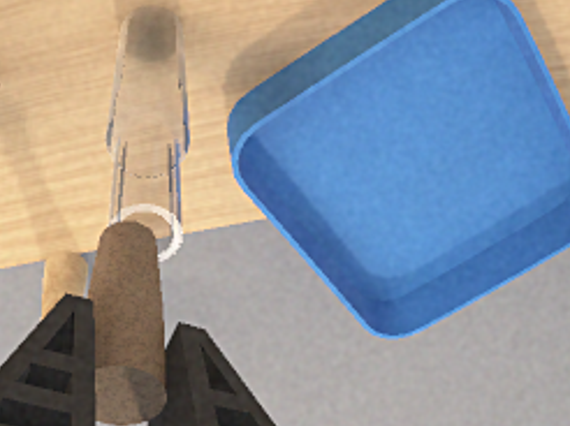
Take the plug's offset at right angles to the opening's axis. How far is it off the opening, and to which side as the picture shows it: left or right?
4 mm to the left

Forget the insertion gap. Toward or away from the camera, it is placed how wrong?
Too much toward the camera
